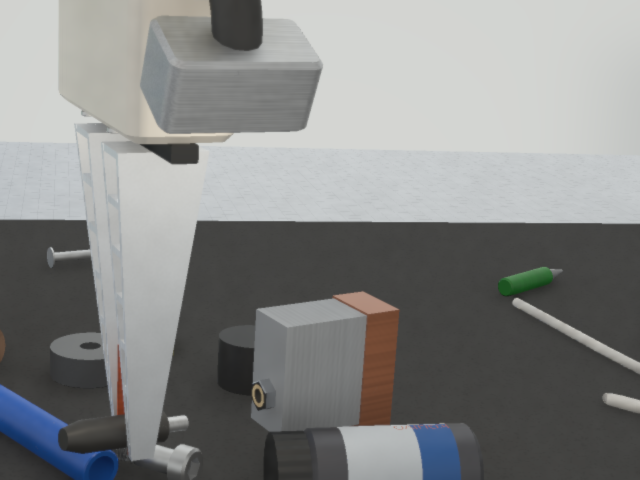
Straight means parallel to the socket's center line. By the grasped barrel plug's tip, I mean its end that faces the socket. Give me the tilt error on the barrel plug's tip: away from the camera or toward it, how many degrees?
Away from the camera, 9°

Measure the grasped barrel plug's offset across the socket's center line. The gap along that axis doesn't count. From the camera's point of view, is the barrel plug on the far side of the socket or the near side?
The far side

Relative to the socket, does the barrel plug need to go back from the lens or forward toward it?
Forward toward the lens, 2.7 mm.

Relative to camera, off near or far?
Far

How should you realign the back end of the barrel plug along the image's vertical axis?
Tilt it down

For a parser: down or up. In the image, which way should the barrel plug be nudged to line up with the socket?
up

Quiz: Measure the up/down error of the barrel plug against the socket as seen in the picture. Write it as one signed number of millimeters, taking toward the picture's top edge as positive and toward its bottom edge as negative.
-4.9 mm
